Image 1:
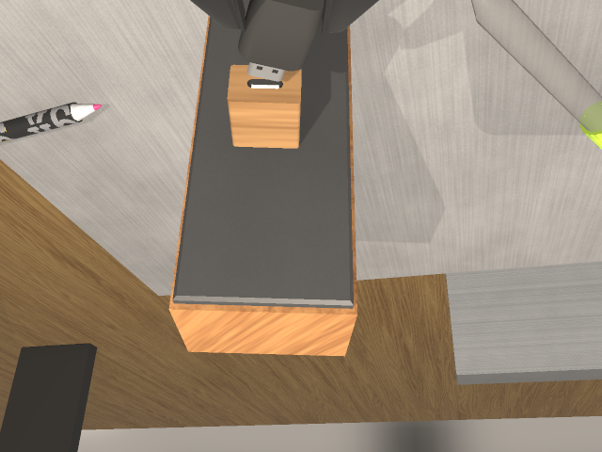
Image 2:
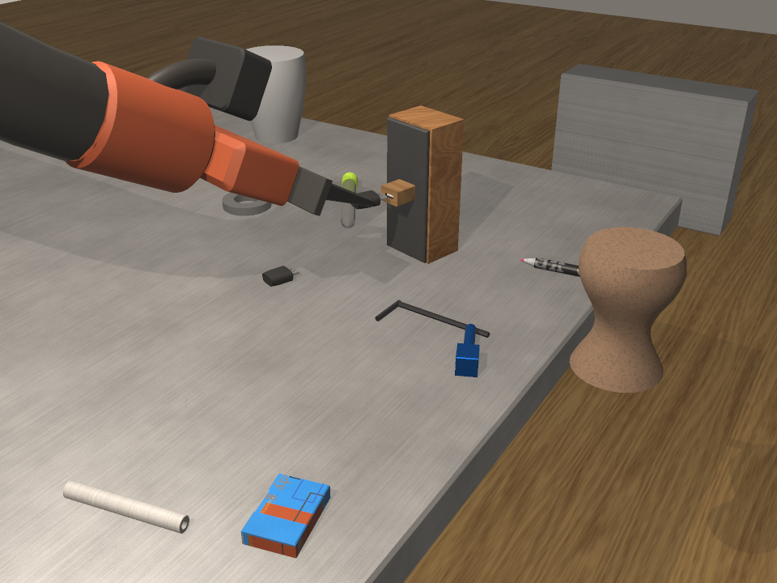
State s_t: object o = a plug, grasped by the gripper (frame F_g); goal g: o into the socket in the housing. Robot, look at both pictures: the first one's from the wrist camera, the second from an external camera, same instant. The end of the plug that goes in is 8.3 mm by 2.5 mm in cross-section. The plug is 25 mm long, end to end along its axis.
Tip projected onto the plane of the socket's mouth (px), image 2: (389,194)
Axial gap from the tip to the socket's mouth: 4 mm

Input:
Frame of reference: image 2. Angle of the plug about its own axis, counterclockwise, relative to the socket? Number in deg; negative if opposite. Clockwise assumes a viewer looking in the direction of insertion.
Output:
0

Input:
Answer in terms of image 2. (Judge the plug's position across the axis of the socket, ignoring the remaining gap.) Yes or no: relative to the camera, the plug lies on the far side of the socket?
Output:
No

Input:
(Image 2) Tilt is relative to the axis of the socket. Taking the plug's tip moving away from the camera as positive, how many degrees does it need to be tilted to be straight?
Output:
13°

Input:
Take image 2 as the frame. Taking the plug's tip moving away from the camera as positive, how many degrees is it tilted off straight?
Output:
-13°
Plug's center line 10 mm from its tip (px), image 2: (372,198)
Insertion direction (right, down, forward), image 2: [0.73, -0.34, 0.59]

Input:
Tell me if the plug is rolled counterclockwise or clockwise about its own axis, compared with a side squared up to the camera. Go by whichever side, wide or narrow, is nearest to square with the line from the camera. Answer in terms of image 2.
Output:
Clockwise
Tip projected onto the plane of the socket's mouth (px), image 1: (264,88)
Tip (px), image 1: (264,75)
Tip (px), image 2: (384,195)
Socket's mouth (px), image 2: (389,196)
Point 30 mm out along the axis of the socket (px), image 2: (357,207)
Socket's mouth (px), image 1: (265,83)

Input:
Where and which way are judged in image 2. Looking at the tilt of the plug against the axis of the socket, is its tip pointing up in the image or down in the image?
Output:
Down

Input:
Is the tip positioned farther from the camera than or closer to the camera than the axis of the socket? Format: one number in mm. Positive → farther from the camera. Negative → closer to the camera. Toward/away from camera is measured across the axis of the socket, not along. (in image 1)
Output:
-1

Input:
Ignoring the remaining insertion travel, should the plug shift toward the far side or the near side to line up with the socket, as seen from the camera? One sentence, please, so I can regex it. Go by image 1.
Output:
It should shift toward the far side.
